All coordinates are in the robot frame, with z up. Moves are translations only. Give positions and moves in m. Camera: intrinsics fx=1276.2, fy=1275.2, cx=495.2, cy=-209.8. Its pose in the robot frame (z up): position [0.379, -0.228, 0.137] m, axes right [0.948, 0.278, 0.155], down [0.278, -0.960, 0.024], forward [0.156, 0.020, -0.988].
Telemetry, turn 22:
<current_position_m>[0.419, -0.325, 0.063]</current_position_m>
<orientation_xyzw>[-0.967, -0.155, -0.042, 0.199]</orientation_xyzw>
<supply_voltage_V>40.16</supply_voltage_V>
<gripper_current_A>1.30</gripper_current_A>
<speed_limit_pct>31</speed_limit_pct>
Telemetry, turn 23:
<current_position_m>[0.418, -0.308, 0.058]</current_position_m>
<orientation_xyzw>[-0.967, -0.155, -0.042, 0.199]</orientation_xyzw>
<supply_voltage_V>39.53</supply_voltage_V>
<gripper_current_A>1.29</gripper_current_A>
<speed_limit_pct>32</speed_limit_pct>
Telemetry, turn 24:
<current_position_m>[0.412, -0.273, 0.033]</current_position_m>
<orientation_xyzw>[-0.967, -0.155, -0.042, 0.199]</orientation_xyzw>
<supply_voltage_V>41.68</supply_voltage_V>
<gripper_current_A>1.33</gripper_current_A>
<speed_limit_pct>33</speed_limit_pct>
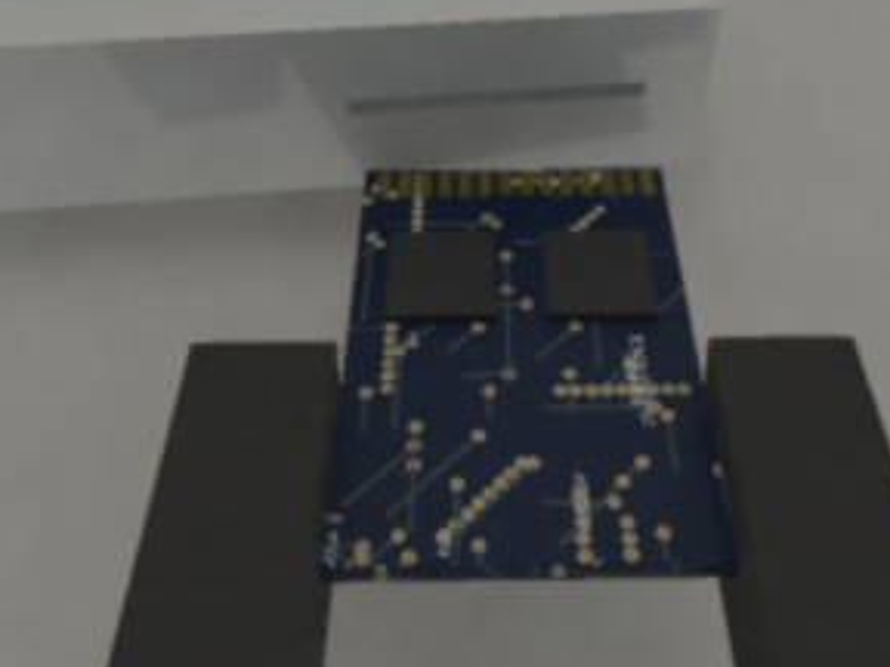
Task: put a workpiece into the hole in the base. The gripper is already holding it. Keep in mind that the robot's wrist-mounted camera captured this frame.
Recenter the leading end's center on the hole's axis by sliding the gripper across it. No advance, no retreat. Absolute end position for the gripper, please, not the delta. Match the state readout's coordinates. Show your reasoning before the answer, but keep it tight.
Now at [0.412, -0.273, 0.033]
Move by [-0.004, 0.006, 0.004]
x: 0.412 - 0.004 = 0.408
y: -0.273 + 0.006 = -0.267
z: 0.033 + 0.004 = 0.037
Final answer: [0.408, -0.267, 0.037]

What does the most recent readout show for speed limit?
33%

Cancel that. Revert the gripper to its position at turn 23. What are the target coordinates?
[0.418, -0.308, 0.058]

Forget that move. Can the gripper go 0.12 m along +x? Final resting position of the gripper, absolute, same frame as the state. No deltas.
[0.532, -0.273, 0.033]
